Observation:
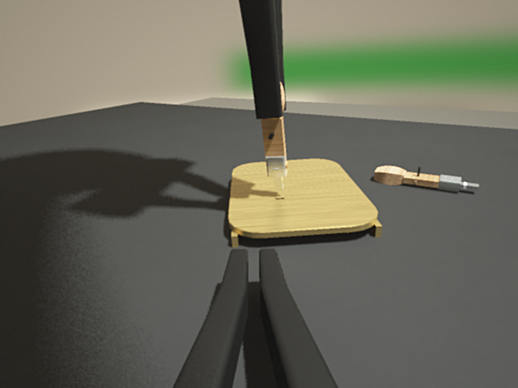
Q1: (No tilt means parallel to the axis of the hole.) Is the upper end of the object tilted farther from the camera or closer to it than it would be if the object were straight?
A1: closer
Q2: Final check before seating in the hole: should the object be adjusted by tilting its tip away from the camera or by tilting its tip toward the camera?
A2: It should be adjusted by tilting its tip 3° toward the camera.
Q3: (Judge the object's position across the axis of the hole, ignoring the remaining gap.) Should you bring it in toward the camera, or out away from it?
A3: In toward the camera
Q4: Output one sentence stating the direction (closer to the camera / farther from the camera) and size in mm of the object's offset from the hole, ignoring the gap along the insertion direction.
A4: The object is 3.5 mm farther from the camera.
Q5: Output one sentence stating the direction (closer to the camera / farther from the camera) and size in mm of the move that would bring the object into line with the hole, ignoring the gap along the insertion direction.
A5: Move it 3.5 mm closer to the camera.
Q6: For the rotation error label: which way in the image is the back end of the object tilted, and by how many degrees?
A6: Left, 4°
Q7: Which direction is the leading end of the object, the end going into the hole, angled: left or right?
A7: right
